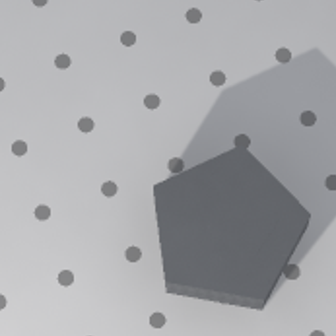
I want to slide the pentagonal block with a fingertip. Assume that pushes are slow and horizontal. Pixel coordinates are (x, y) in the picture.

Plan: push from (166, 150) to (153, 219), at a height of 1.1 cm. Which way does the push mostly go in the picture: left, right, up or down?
down

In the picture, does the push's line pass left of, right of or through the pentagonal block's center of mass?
Left of it

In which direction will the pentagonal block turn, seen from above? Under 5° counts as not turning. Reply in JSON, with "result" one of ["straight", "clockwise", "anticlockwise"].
{"result": "anticlockwise"}
